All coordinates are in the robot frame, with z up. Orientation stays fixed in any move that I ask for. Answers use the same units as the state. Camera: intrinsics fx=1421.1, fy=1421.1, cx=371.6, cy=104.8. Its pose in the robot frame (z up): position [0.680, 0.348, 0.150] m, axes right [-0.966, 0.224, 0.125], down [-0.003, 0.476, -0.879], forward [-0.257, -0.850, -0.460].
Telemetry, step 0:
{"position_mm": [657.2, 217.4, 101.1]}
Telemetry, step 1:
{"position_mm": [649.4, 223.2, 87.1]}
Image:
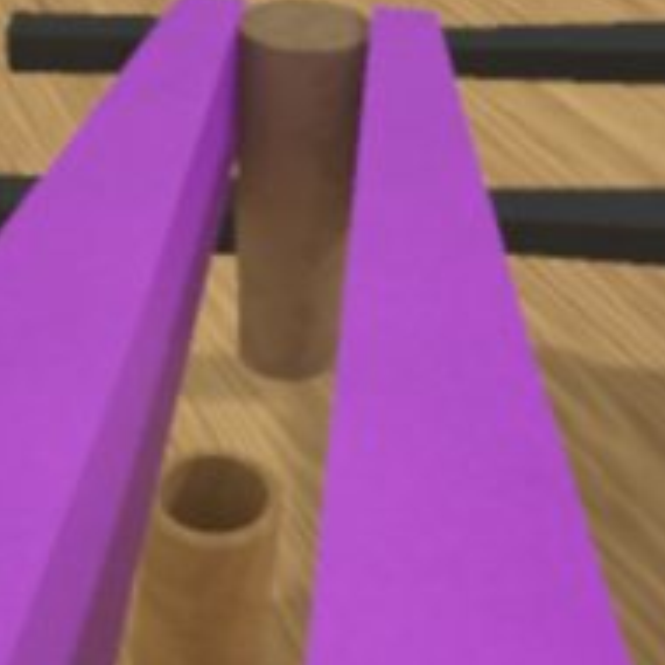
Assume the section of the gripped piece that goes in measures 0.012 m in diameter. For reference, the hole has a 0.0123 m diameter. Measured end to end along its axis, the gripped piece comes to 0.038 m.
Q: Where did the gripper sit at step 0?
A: [657.2, 217.4, 101.1]

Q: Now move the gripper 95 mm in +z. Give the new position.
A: [649.4, 223.2, 182.1]
